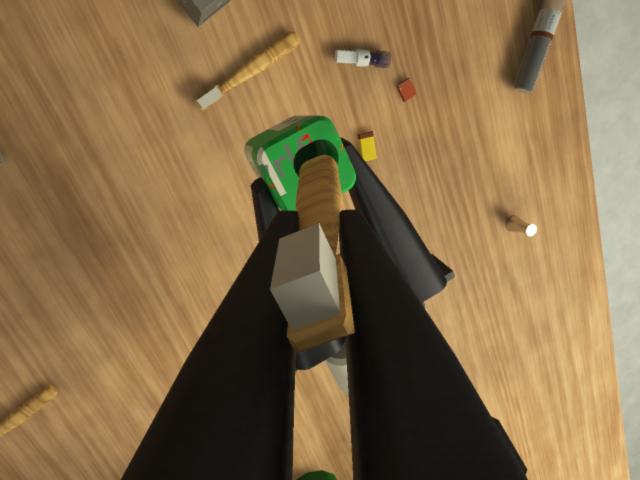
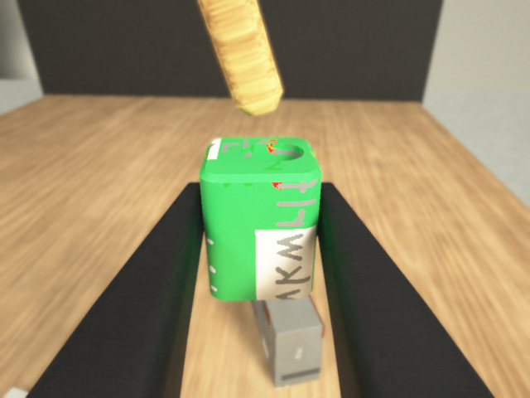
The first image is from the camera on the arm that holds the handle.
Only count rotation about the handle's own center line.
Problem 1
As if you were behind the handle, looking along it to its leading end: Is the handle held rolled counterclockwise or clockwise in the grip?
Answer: counterclockwise
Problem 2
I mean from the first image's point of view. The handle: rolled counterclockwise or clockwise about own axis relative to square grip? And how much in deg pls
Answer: 22° counterclockwise
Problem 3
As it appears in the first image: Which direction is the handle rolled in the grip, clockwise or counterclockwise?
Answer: counterclockwise
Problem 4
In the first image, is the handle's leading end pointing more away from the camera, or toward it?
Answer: away
